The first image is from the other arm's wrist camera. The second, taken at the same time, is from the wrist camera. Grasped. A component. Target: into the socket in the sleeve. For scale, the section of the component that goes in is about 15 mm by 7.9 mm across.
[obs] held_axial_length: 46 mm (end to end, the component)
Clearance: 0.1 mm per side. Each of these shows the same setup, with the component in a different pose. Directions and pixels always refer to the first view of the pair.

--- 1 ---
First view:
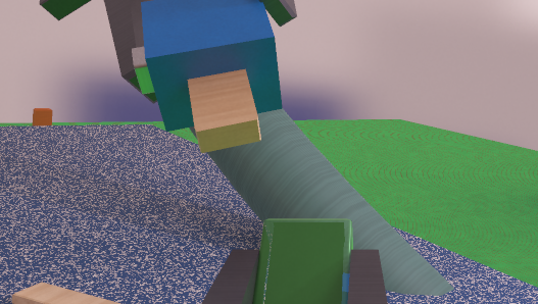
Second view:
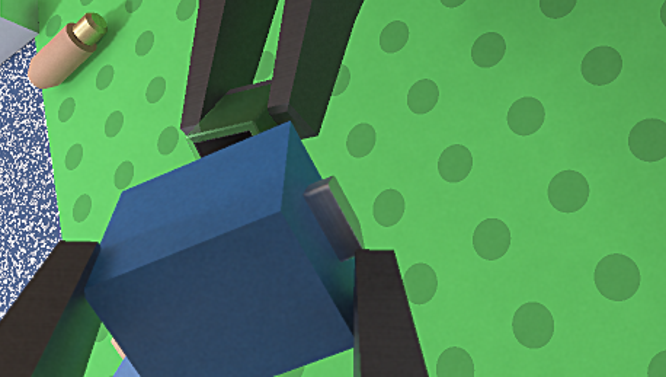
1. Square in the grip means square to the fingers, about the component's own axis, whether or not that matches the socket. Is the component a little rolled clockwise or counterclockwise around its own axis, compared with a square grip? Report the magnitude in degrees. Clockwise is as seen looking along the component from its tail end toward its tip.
26.7° counterclockwise
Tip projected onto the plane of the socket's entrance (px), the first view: (213, 213)
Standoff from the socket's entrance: 22 mm

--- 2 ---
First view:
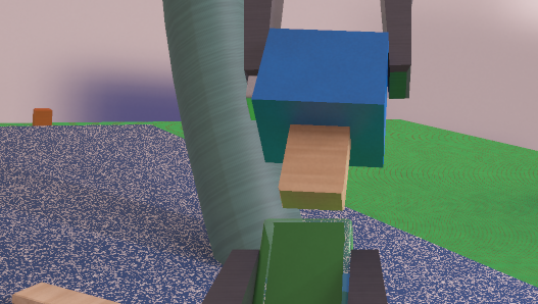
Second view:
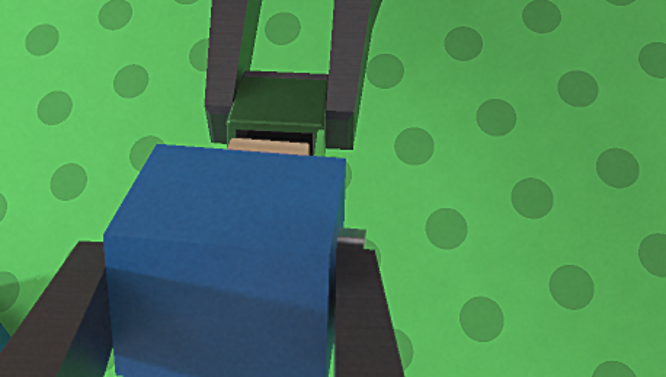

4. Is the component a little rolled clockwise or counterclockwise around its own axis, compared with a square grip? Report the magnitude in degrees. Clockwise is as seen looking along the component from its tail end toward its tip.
0.0°
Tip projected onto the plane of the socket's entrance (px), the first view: (309, 227)
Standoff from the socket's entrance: 7 mm

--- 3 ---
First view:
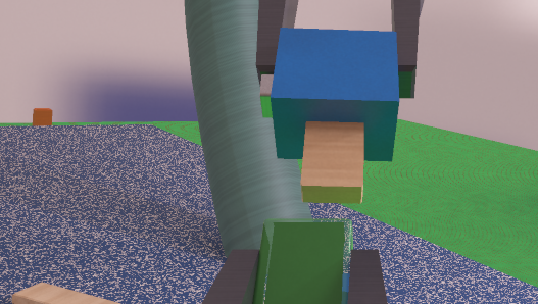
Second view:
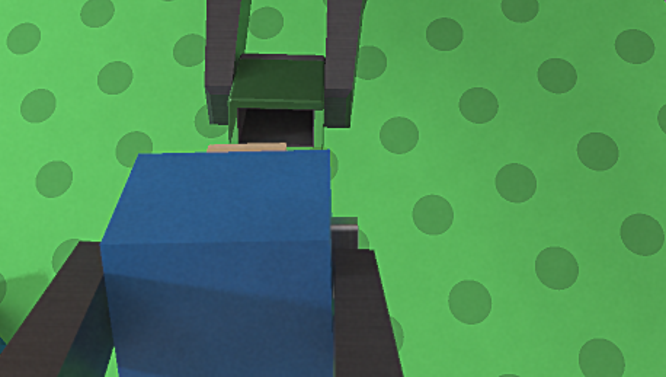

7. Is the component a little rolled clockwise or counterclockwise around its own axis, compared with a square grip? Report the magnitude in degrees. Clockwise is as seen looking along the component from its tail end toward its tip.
2.9° counterclockwise
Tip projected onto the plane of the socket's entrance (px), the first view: (329, 235)
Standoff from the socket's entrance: 11 mm
